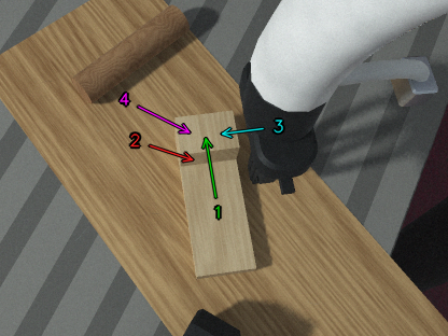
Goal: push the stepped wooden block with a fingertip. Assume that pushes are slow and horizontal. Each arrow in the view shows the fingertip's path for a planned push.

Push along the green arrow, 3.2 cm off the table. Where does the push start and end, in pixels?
From [215, 197] to [205, 138]

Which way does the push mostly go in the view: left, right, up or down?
up

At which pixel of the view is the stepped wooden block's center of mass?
[210, 176]

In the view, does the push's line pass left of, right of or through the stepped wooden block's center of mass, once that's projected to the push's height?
Through it

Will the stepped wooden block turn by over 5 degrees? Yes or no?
No
